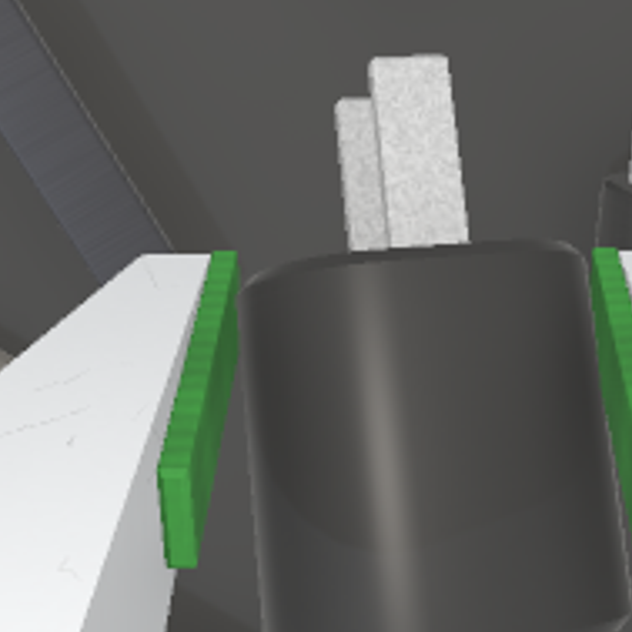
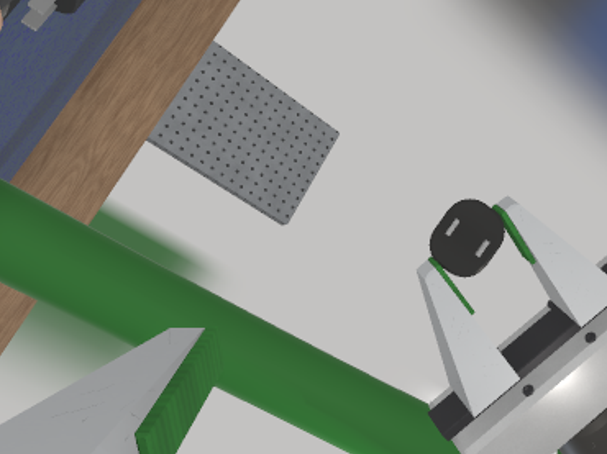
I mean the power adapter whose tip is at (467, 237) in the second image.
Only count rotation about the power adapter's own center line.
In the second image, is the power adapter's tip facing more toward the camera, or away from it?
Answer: toward
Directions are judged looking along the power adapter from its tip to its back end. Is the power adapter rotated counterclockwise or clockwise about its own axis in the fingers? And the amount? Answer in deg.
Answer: counterclockwise, 15°
